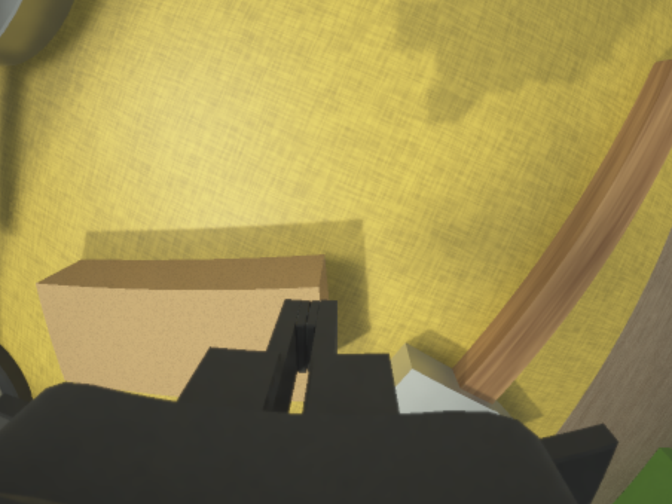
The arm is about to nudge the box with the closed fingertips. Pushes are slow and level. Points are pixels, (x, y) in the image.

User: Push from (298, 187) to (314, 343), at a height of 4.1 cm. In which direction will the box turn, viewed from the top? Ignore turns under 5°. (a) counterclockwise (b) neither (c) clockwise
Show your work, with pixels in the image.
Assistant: In the image, it goes mostly down.
The center of mass is at (183, 326). Projected to the push's height, it's at (173, 338).
The push's line passes right of the center of mass.
Pushing down, right of the center of mass, turns it clockwise.
Answer: c
